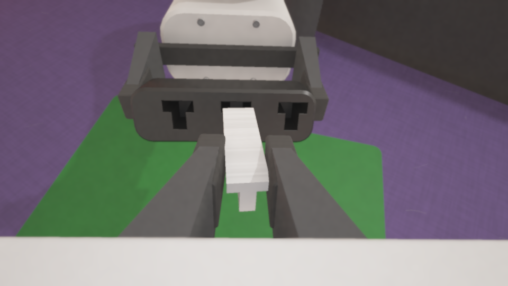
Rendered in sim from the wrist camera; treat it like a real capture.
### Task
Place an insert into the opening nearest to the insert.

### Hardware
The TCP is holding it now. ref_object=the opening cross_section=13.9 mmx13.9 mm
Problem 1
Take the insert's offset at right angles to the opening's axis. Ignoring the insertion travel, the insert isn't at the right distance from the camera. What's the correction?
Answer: Move it farther from the camera.

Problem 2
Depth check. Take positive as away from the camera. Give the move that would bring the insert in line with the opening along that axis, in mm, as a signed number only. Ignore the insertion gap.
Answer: +2.6

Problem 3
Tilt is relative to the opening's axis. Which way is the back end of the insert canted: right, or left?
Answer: It's canted right.

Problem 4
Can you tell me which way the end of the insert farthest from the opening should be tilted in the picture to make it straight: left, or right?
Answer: Left

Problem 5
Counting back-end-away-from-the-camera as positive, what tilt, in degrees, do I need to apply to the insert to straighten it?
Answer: -11 degrees

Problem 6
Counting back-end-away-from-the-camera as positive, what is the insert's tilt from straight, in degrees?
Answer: 11 degrees

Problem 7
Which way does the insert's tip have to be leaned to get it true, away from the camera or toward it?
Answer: Away

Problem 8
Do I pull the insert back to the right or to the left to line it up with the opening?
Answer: left

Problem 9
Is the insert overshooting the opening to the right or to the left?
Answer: right
